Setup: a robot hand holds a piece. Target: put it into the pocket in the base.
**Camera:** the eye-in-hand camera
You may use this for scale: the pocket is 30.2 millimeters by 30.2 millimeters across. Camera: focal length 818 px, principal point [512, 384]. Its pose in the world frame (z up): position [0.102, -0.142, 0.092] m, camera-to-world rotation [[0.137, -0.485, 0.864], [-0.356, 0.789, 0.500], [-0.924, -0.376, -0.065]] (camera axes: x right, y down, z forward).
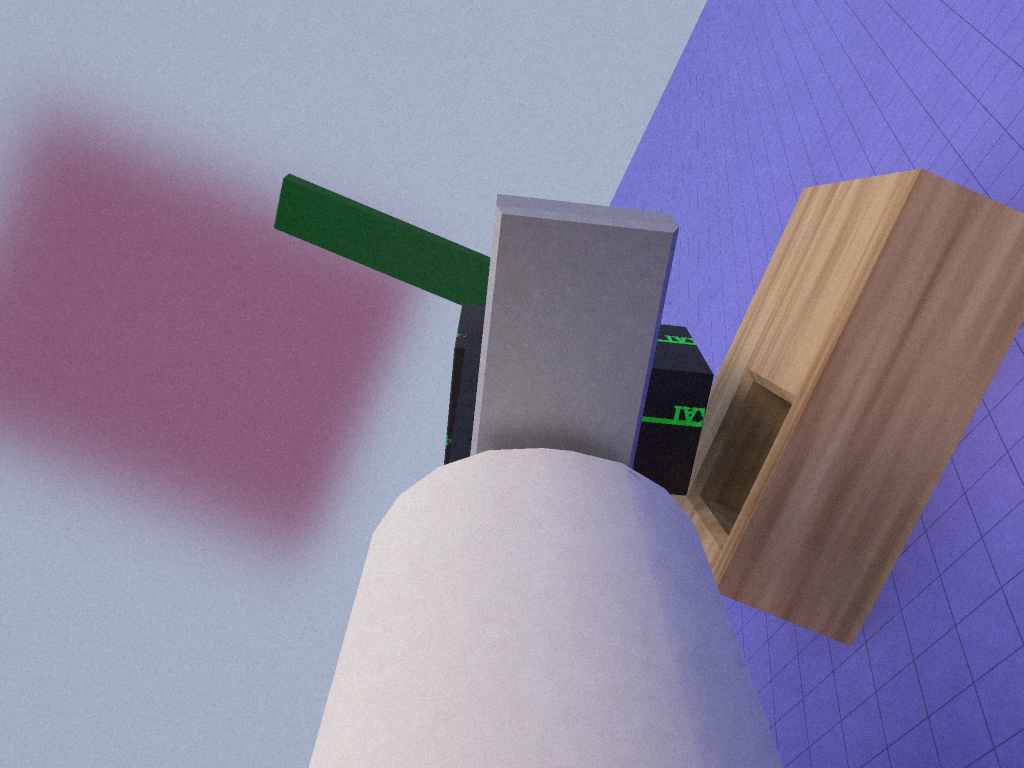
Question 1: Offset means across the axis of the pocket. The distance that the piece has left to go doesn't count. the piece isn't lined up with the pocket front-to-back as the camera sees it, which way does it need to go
forward, toward the camera

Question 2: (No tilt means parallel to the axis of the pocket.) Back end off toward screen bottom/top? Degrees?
Toward screen bottom, 16.3°

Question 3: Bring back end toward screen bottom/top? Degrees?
Toward screen top, 16.3°

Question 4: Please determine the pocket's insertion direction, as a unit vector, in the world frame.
[0.00, 0.00, -1.00]

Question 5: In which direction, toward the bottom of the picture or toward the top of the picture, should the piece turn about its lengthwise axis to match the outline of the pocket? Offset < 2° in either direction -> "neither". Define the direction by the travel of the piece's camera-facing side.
up

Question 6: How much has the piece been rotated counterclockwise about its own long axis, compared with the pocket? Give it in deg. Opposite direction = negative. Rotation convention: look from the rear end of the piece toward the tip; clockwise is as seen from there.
-12.9

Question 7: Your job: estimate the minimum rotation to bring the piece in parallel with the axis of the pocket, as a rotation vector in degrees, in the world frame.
[15, 7, 0]

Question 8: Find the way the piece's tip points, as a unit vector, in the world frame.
[0.13, -0.25, -0.96]

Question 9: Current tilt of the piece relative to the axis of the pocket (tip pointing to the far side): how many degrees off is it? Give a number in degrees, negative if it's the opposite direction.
-0.4

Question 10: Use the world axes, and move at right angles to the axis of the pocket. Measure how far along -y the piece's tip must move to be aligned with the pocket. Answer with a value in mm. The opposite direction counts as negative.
-1.2

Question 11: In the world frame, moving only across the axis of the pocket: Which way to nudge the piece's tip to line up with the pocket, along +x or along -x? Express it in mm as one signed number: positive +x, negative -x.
-8.4

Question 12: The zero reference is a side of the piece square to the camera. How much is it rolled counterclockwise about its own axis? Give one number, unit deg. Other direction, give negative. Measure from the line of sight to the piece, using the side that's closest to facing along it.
-23.8
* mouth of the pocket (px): [735, 452]
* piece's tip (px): [686, 407]
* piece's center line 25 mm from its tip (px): [577, 396]
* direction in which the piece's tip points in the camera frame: [0.99, 0.10, 0.04]
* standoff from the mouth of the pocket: 11.8 mm
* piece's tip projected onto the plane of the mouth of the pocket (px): [734, 427]
